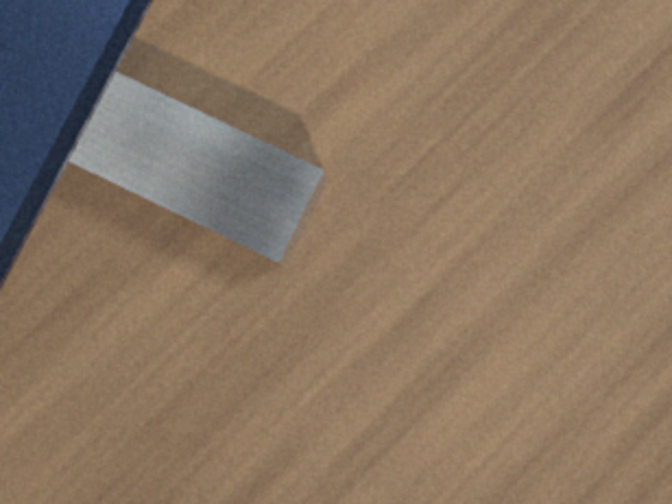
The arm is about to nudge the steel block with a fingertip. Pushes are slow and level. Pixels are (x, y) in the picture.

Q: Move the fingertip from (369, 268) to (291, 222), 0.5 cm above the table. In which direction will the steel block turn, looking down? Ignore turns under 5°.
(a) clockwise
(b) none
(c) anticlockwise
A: b
